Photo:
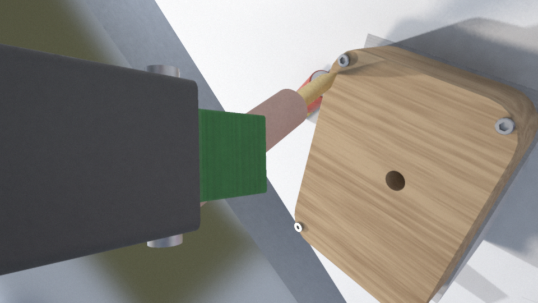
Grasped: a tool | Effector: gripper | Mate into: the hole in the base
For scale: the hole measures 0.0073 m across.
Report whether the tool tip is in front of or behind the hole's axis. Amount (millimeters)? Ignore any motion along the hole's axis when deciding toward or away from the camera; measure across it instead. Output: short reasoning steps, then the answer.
Tip at [336, 73], hole at [395, 180]
Gap along the axis ≈ 0.3 mm
Pushed straight in, it lands at [336, 73]
Its miss has a component of 17.1 px away from the viewer
Scale that way ≈ 2.44 px/mm
Offset = 17.1 / 2.44 = 7.0 mm
Answer: behind, 7.0 mm
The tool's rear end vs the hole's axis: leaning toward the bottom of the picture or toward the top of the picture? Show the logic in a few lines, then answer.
Tip at [336, 73]
30 mm back along its center line: [291, 106]
If it were straight, that would be at [277, 84]
The difference has a component of 26.3 px toward the bottom of the picture
At about 3.29 px/mm, that's 26.3 / 3.29 = 8.0 mm
Its rear end leans asin(8.0 / 30) = 15° that way, so its tip points toward the top of the picture
Answer: down
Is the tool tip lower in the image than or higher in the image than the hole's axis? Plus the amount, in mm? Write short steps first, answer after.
Tip at [336, 73], hole at [395, 180]
Gap along the axis ≈ 0.3 mm
Pushed straight in, it lands at [336, 73]
Its miss has a component of 120.9 px toward the top of the picture
Scale that way ≈ 2.85 px/mm
Offset = 120.9 / 2.85 = 42.4 mm
Answer: higher, 42.4 mm
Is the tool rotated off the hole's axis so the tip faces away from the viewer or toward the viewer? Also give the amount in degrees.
away, 2 deg
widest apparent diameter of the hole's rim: 22 px
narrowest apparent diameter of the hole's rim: 18 px
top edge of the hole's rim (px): [391, 170]
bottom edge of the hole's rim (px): [398, 190]
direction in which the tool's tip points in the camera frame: [0.57, -0.48, 0.66]
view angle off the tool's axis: 33 deg
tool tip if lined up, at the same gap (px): [394, 181]
